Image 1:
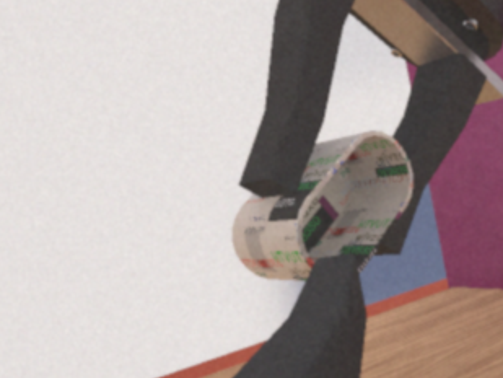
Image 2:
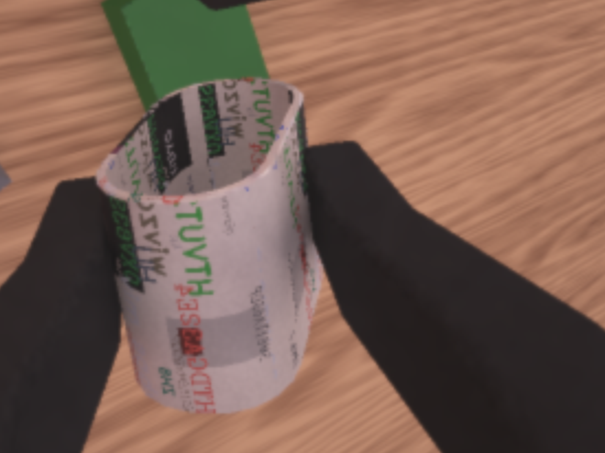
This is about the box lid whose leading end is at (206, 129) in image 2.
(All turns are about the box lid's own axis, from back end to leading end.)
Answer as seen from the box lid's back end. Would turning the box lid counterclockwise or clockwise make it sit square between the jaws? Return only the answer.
clockwise
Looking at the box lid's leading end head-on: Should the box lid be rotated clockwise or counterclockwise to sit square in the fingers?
counterclockwise
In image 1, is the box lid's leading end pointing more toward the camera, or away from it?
toward
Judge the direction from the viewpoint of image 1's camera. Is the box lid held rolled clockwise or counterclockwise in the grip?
clockwise
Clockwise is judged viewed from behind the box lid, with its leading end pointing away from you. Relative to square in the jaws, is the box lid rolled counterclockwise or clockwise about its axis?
counterclockwise
